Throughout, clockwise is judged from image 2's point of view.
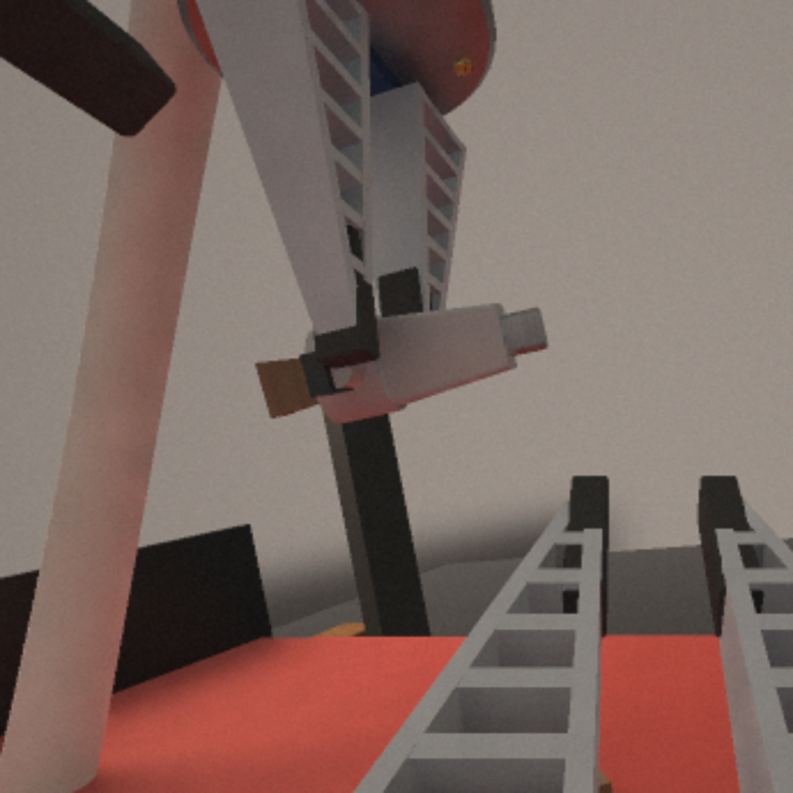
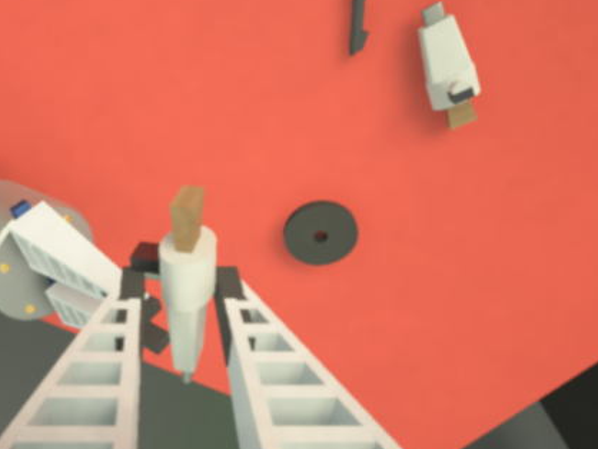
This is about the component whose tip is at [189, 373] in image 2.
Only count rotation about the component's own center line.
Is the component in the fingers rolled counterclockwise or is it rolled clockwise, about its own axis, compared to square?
Clockwise
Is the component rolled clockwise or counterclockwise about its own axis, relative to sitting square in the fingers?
Clockwise
